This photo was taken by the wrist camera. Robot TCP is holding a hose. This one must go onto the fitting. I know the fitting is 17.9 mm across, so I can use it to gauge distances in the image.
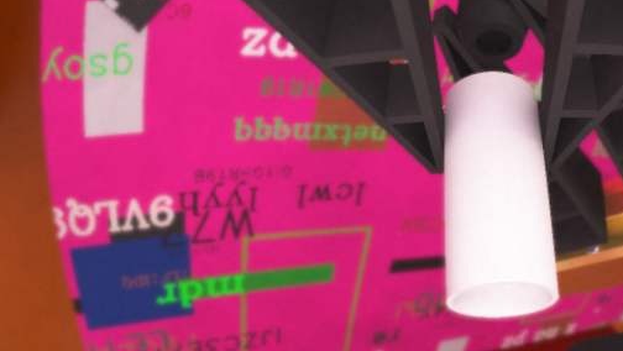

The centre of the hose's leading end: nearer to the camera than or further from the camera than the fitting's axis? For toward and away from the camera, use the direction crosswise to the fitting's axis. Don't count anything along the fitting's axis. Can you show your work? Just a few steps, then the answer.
Leading end at (490, 102), fitting at (493, 43)
Gap along the axis ≈ 16.9 mm
Pushed straight on, it lands at (488, 49)
Its miss has a component of 6.1 px further from the camera
Scale that way ≈ 2.87 px/mm
Offset = 6.1 / 2.87 = 2.1 mm
Answer: further
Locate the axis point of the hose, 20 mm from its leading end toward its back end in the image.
(494, 176)
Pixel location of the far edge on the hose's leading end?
(491, 129)
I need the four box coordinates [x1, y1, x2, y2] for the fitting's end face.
[464, 22, 523, 62]
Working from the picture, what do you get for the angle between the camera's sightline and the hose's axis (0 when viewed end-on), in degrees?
50
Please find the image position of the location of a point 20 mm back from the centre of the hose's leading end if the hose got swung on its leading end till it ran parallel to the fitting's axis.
(493, 177)
